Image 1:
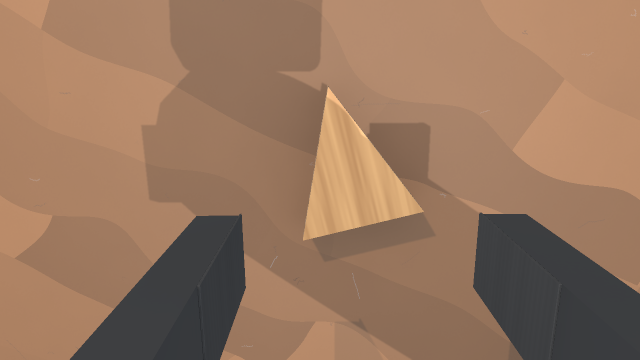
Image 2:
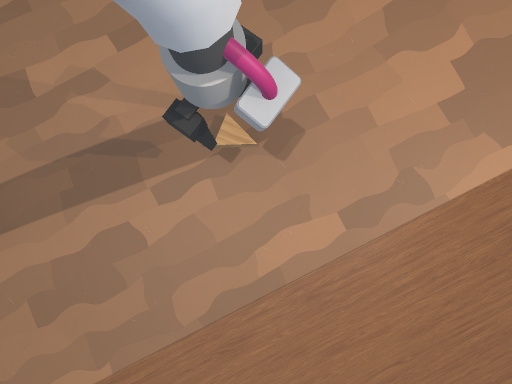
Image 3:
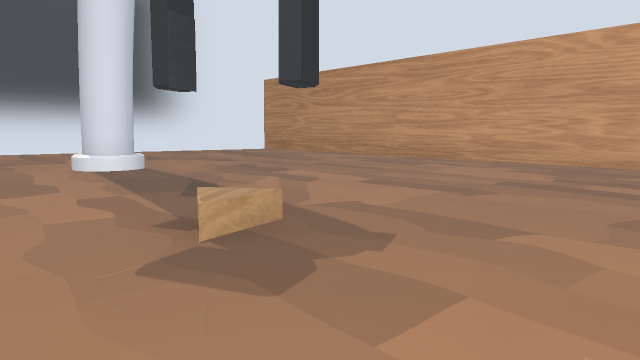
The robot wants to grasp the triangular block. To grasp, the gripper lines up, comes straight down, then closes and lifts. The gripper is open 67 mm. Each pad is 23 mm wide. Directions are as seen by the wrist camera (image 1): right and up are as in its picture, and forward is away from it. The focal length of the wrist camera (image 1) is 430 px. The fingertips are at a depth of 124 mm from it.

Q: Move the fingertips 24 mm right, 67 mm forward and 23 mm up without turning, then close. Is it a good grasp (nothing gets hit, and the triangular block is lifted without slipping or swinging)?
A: No.
